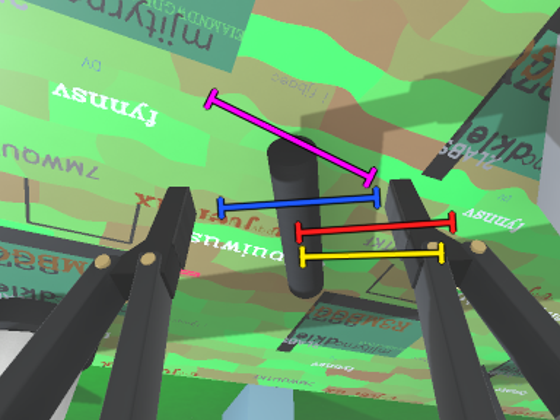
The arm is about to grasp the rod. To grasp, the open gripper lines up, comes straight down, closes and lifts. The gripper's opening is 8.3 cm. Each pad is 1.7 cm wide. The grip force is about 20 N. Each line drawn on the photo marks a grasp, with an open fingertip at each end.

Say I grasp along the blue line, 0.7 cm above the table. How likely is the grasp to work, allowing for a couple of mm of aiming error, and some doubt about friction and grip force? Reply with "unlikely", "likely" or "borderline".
likely
